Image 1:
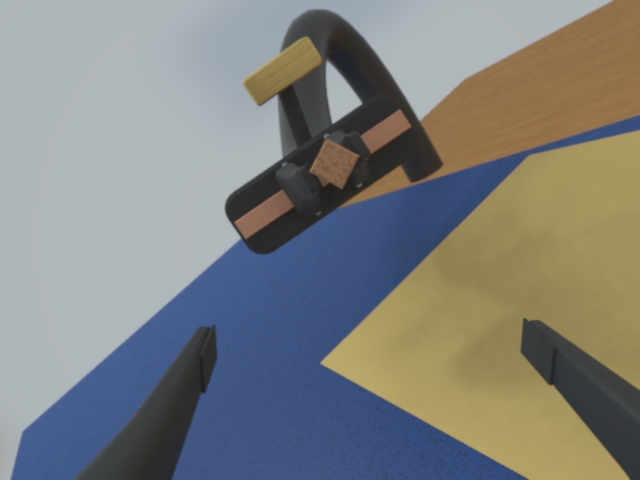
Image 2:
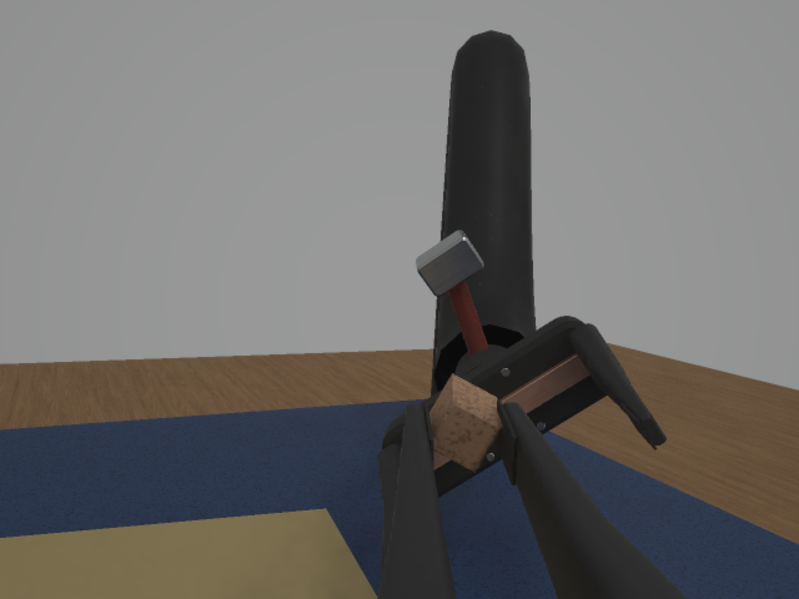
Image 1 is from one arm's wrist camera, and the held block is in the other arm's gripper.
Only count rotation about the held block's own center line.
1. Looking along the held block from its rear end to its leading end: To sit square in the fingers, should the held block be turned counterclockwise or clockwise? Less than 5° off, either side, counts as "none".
counterclockwise
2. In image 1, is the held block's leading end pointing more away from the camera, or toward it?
toward
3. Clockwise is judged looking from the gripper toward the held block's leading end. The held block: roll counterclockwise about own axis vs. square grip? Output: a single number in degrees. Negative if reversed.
-29
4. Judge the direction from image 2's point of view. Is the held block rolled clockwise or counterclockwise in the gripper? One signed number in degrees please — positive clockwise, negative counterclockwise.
+29
